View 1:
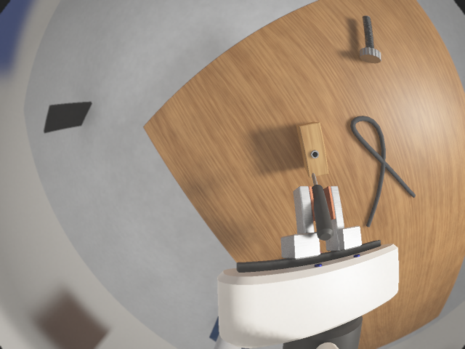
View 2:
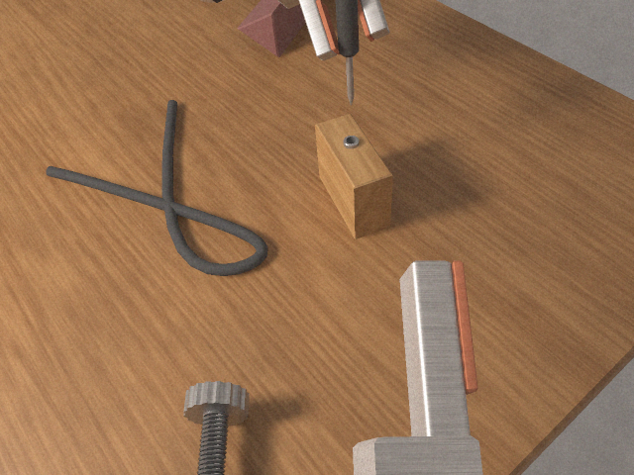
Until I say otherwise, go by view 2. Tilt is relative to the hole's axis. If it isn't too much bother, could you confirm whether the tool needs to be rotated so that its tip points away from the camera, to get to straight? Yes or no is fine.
Yes

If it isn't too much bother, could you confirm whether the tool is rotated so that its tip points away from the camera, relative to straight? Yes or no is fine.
No

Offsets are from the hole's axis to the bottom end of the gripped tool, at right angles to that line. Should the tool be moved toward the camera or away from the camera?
toward the camera
